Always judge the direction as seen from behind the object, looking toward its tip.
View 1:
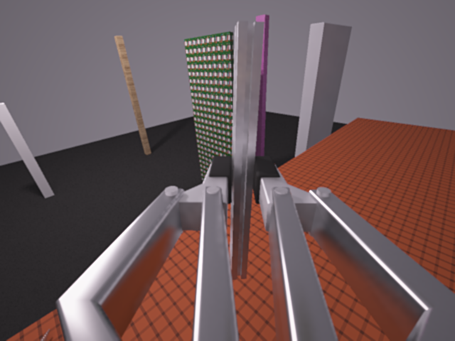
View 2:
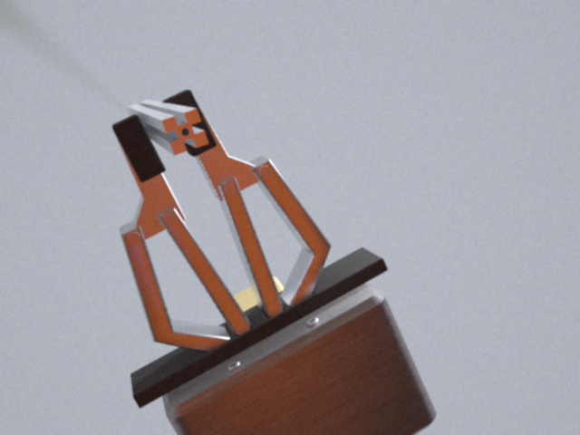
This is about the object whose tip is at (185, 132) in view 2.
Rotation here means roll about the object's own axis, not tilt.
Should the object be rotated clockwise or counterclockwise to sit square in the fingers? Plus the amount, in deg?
clockwise, 7 degrees

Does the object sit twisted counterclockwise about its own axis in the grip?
yes
